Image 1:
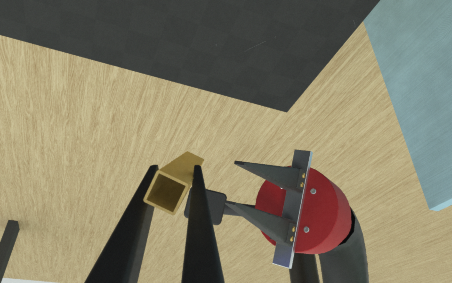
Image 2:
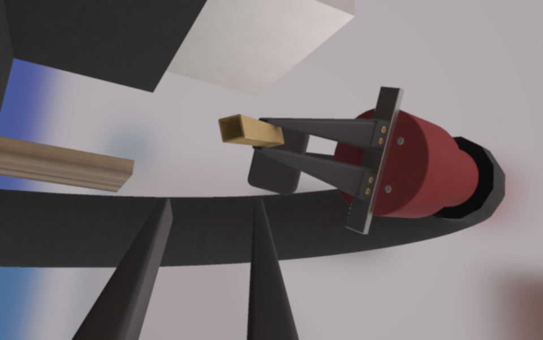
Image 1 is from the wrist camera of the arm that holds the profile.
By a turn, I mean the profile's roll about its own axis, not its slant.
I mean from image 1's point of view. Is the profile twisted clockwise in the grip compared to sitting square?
Yes
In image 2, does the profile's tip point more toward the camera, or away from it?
Toward
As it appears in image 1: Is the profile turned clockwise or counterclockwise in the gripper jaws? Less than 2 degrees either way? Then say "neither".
Clockwise
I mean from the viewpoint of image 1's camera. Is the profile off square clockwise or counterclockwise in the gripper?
Clockwise
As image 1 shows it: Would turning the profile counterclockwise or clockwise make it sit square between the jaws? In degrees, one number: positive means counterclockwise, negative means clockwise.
25
